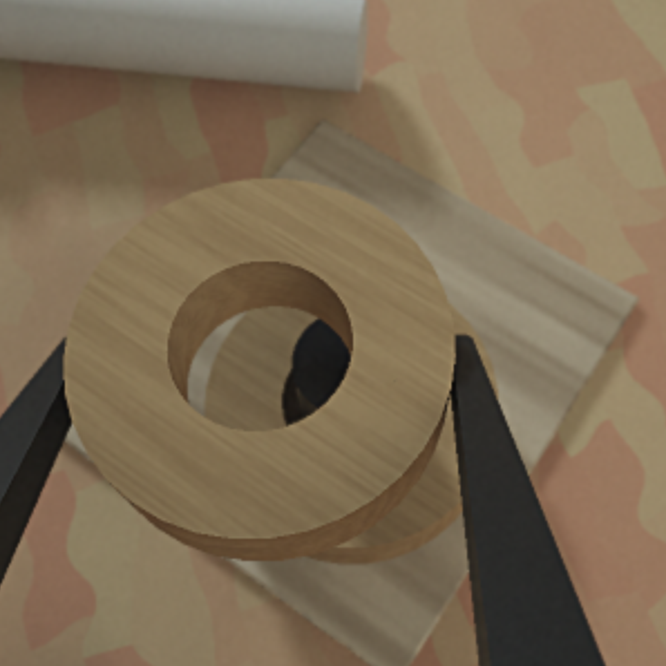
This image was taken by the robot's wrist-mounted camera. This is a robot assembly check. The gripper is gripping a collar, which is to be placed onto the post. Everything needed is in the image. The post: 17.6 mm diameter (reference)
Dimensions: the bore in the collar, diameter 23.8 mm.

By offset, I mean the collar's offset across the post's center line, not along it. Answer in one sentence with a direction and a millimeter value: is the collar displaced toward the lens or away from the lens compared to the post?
It is displaced 4.9 mm toward the lens.
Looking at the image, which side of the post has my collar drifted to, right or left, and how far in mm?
Left, 11.7 mm
